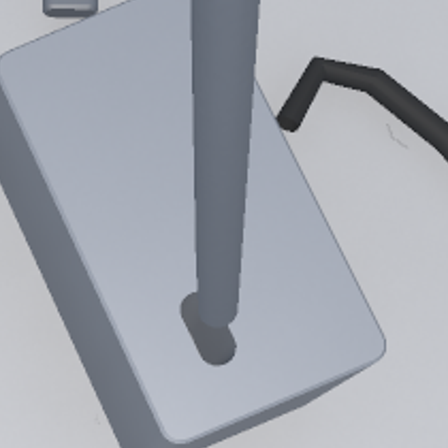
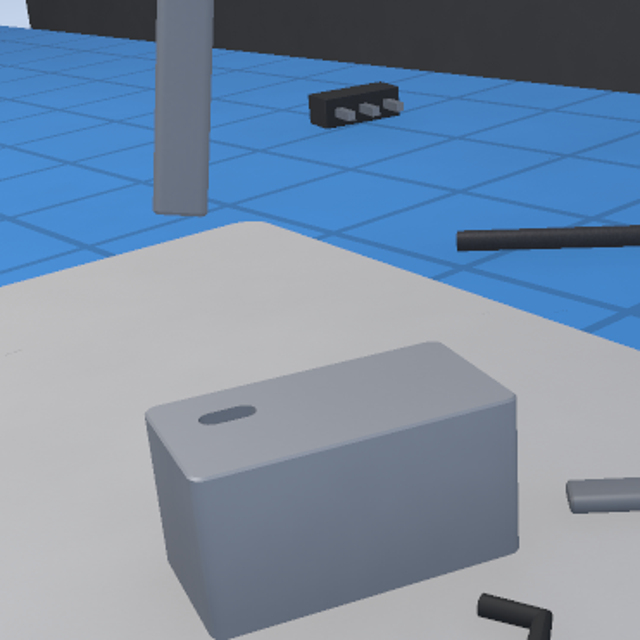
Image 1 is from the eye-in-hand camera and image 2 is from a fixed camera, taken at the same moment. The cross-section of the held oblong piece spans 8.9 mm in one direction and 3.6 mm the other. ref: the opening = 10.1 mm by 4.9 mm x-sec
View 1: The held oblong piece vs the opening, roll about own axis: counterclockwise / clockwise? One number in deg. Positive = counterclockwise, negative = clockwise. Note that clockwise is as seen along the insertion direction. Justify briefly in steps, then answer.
Across its leading end, its midline runs from (202, 287) to (230, 285)
Matched to the opening, that would run from (204, 292) to (229, 280)
So it's rolled about 23° clockwise
Answer: -23
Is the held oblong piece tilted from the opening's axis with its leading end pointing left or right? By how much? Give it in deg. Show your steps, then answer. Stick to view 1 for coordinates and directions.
Leading end at (216, 286)
30 mm back along its center line: (220, 112)
If it were straight, that would be at (315, 158)
The difference has a component of 89.4 px left
At about 14.54 px/mm, that's 89.4 / 14.54 = 6.1 mm
Its top leans asin(6.1 / 30) = 12° that way, so its leading end points right
Answer: right, 12°
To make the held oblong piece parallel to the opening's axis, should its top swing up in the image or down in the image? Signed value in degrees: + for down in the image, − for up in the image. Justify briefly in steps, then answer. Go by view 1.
Leading end at (216, 286)
30 mm back along its center line: (220, 112)
If it were straight, that would be at (315, 158)
The difference has a component of 53.3 px up in the image
At about 13.66 px/mm, that's 53.3 / 13.66 = 3.9 mm
Its top leans asin(3.9 / 30) = 7° that way, so its leading end points down in the image
Answer: 7
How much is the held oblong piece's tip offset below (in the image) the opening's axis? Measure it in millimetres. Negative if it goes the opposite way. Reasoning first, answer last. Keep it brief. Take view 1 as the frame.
Leading end at (216, 286), opening at (208, 328)
Gap along the axis ≈ 33.1 mm
Pushed straight in, it lands at (157, 363)
Its miss has a component of 34.3 px down in the image
Scale that way ≈ 7.7 px/mm
Offset = 34.3 / 7.7 = 4.5 mm
Answer: 4.5
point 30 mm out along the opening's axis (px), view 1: (274, 251)
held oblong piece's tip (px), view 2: (180, 215)
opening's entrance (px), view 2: (227, 415)
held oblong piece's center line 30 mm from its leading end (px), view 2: (184, 20)
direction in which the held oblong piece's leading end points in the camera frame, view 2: [-0.05, 0.97, 0.23]
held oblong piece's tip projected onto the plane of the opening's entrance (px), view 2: (205, 400)
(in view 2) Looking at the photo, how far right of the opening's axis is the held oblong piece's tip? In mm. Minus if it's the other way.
-3.5
